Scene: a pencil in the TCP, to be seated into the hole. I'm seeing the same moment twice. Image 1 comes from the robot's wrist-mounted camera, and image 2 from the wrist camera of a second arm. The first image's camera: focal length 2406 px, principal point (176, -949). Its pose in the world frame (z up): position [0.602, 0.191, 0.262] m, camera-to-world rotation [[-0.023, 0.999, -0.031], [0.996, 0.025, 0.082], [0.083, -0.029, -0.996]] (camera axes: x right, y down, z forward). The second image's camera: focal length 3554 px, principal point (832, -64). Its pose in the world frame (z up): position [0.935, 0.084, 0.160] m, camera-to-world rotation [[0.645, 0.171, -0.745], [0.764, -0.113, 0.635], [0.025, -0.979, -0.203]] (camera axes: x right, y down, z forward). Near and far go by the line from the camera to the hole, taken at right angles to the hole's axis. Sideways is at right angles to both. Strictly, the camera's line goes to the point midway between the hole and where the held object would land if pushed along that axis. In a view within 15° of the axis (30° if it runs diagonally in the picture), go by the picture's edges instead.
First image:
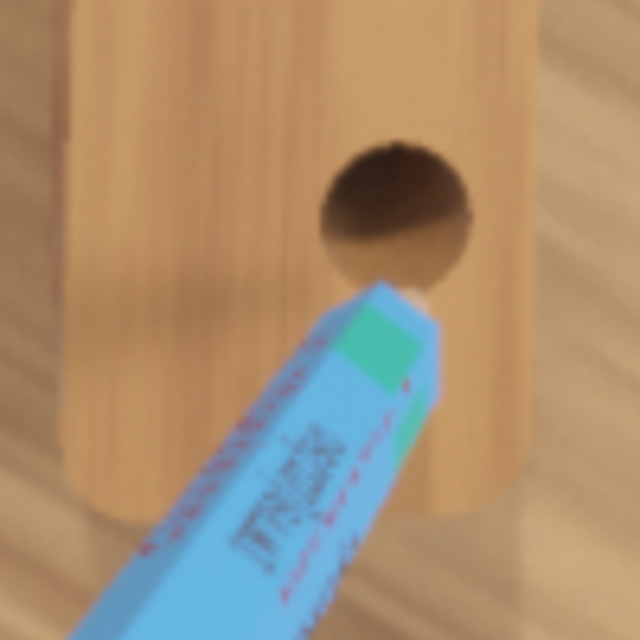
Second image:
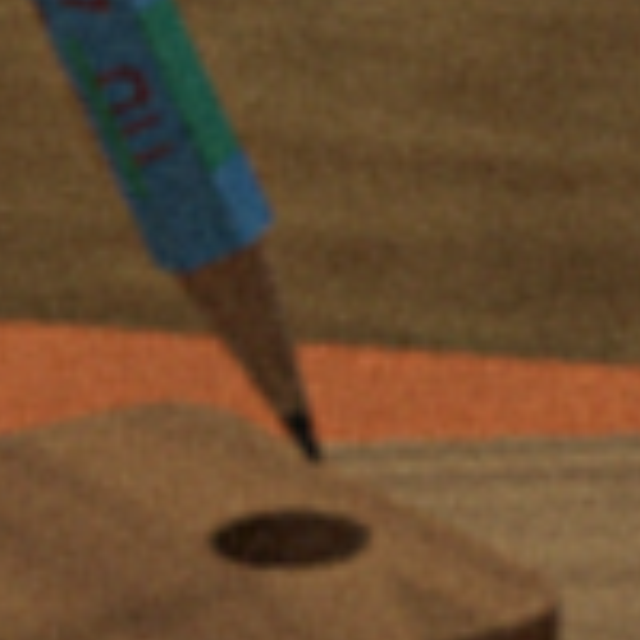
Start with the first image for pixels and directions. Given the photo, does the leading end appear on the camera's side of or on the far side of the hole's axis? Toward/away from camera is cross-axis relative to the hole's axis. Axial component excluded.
far side

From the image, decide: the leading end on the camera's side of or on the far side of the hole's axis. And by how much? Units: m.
0.003 m to the far side

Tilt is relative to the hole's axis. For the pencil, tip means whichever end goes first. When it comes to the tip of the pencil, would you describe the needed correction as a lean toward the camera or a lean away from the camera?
Toward

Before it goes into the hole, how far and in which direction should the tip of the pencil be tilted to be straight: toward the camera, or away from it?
19.5° toward the camera

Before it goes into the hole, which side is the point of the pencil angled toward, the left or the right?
It's angled toward the right.

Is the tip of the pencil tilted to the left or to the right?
The tip is tilted to the right.
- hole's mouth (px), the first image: (396, 219)
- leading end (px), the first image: (420, 293)
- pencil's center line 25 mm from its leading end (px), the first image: (369, 371)
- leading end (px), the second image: (316, 462)
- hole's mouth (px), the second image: (289, 539)
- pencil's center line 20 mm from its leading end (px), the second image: (216, 245)
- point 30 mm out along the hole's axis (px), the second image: (287, 187)
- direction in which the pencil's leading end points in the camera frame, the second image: [0.37, 0.90, 0.23]
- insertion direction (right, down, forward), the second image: [-0.03, 0.98, 0.20]
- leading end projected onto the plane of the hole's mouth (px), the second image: (317, 547)
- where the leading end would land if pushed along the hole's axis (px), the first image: (405, 253)
